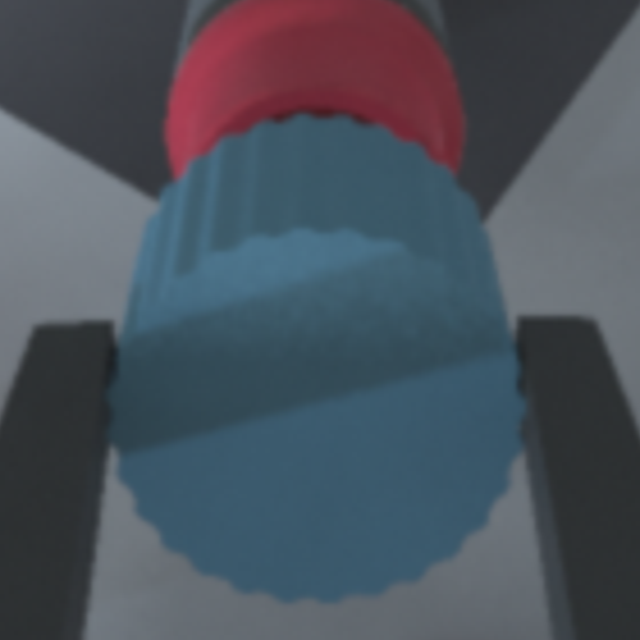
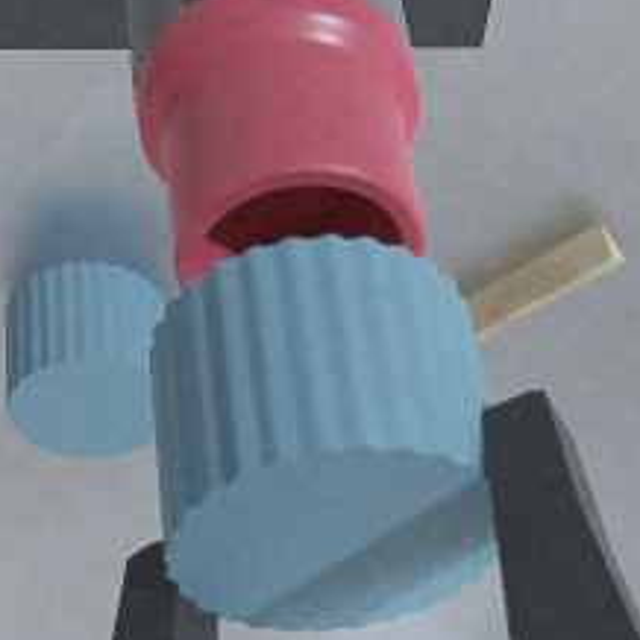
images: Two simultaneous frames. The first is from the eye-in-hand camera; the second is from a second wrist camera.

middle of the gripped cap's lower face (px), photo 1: (315, 283)
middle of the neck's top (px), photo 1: (316, 214)
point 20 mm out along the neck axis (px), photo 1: (317, 342)
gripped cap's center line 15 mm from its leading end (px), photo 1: (316, 392)
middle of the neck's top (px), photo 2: (301, 261)
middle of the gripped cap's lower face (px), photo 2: (311, 349)
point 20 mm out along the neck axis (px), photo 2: (331, 460)
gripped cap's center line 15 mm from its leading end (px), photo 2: (335, 509)
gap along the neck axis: 10 mm
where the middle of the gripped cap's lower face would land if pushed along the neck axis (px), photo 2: (297, 254)
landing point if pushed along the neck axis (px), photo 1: (314, 224)
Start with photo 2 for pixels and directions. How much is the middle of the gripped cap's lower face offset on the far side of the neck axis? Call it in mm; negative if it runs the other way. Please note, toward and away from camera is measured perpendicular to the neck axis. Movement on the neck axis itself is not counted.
-1
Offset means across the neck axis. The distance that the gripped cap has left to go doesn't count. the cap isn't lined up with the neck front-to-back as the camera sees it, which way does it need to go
back, away from the camera
